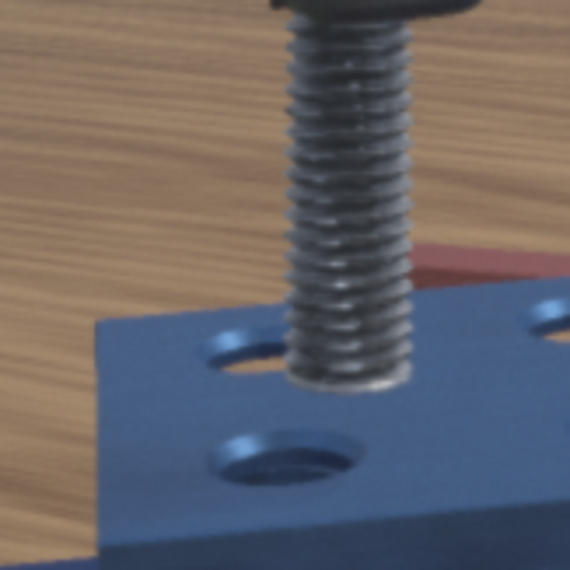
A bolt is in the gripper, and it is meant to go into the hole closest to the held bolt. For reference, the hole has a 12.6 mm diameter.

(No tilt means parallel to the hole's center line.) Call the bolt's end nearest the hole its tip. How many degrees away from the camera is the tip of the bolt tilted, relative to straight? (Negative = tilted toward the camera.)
-2.9°
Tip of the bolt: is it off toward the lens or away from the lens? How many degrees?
Toward the lens, 2.9°
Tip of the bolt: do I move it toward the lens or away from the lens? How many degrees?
Away from the lens, 2.9°
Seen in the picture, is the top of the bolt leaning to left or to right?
right
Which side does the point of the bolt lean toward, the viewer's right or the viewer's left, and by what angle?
The viewer's left, 4.3°
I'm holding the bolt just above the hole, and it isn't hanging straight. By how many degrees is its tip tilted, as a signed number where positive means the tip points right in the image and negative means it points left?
-4.3°
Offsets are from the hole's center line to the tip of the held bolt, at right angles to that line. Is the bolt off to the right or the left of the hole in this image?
The right
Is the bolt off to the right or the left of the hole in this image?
The right
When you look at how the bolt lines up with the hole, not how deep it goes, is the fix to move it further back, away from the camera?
Yes
